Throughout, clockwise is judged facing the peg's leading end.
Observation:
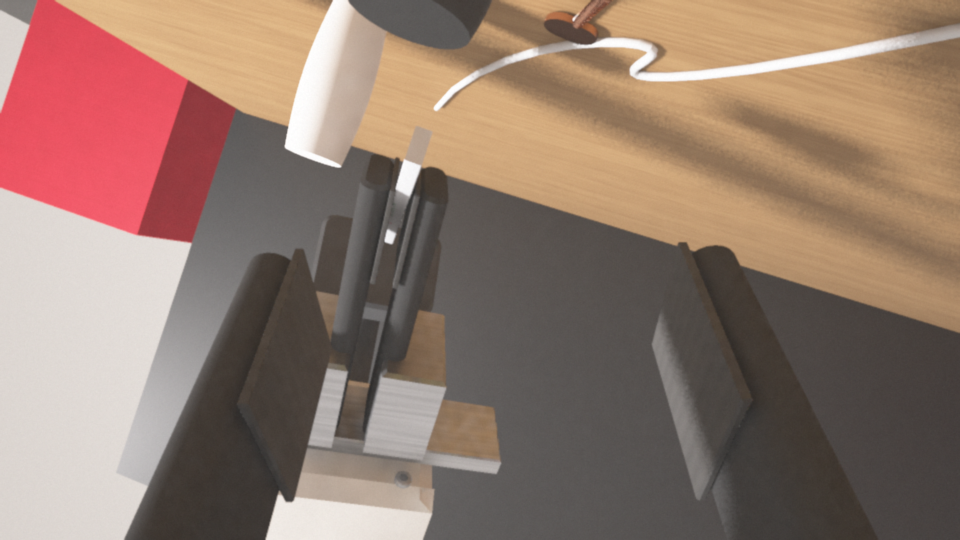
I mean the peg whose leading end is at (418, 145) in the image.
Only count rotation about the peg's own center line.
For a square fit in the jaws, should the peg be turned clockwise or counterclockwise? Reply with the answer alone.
Counterclockwise
